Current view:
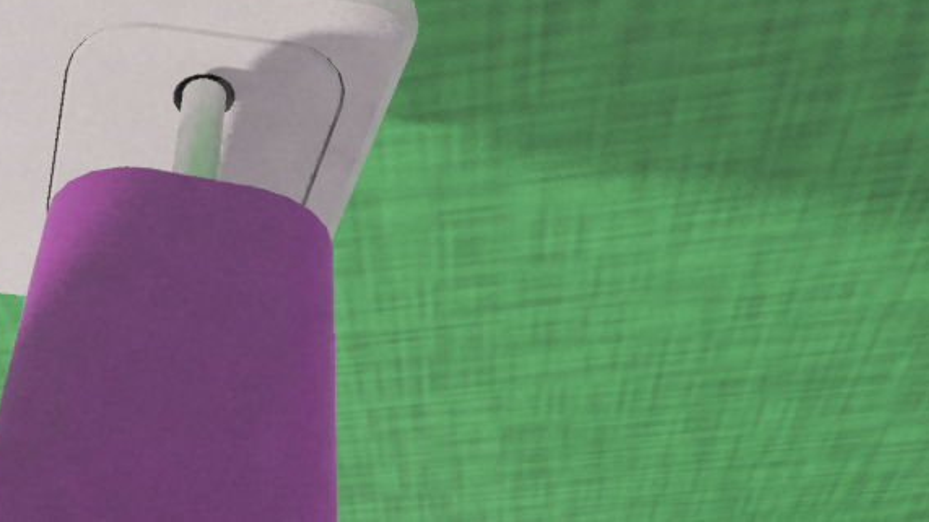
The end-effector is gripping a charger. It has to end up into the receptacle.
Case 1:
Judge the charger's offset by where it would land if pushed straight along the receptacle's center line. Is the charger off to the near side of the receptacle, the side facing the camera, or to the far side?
near
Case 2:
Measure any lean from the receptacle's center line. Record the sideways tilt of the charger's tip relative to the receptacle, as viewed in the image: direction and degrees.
Right, 6°
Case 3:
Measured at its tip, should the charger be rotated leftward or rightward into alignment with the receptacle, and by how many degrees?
Leftward, 6°
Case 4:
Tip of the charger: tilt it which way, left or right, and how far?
6° to the left
